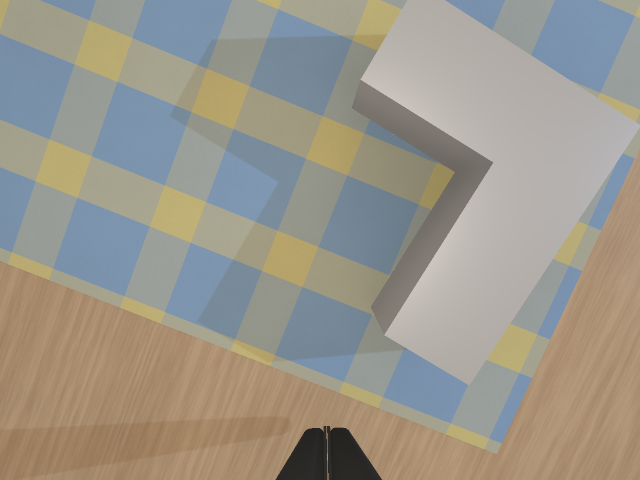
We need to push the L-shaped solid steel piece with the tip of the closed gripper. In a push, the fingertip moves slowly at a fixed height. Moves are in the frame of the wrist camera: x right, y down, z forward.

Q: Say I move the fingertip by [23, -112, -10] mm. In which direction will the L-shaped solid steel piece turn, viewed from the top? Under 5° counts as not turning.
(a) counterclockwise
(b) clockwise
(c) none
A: b

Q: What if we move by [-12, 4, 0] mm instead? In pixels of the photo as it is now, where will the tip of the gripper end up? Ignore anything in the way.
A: [289, 446]

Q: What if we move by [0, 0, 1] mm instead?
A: [326, 433]

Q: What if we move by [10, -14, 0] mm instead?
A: [360, 390]
